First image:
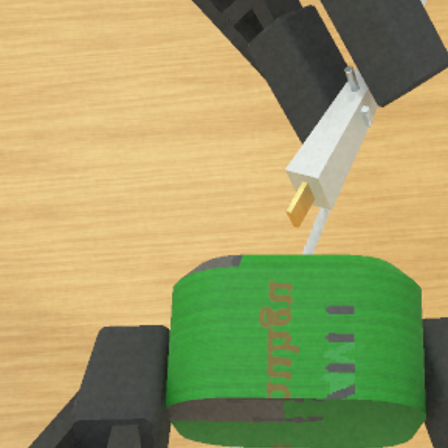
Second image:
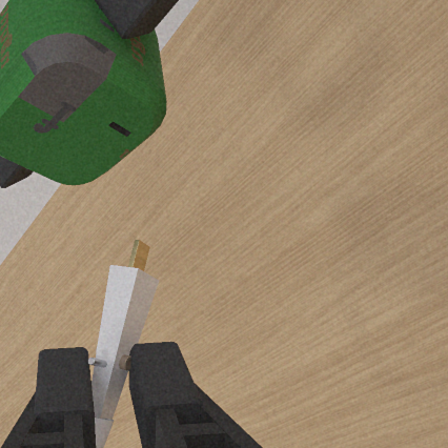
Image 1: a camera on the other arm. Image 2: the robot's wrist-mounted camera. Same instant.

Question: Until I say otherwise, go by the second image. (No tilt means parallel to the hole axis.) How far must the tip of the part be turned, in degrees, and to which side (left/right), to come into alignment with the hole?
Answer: 20.1 degrees, left
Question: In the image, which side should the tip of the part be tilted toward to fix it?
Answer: Left
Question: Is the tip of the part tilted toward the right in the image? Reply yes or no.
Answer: yes
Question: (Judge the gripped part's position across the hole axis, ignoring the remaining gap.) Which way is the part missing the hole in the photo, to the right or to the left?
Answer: It's missing it to the right.
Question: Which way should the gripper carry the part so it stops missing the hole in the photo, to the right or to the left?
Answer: It should carry it to the left.
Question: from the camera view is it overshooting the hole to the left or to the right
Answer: to the right
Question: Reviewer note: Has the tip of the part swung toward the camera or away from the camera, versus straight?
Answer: The tip has swung 18.0° toward the camera.
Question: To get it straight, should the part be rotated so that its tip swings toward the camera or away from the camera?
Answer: Away from the camera
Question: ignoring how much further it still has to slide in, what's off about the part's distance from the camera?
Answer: it's too far
